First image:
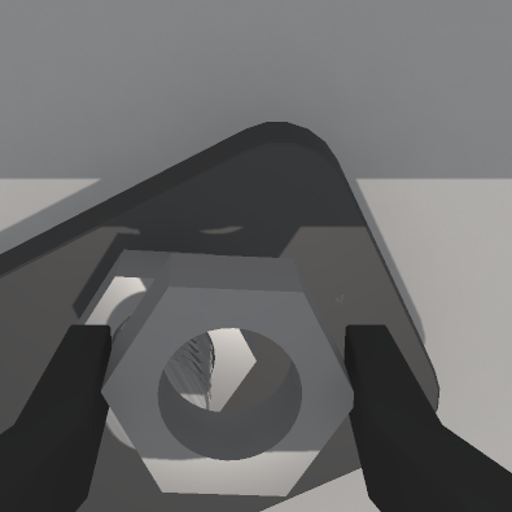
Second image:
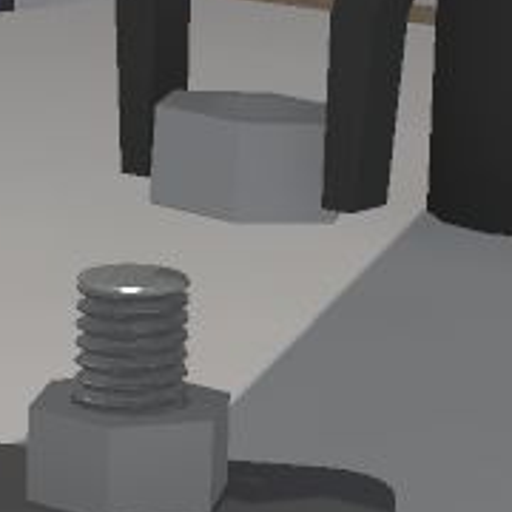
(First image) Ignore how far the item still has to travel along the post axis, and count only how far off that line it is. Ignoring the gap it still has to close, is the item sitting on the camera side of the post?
Yes
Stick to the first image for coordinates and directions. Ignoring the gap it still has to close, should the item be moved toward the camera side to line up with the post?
No
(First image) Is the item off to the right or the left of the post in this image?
The right
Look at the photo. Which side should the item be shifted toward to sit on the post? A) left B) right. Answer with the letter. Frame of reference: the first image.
A
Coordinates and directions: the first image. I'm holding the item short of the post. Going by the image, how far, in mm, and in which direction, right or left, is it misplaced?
9.0 mm, right
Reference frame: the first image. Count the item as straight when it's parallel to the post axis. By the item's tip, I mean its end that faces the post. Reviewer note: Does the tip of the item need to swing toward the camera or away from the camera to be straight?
The tip needs to swing 2° toward the camera.
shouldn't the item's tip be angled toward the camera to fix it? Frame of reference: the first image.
yes
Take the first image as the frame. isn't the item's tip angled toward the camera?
no
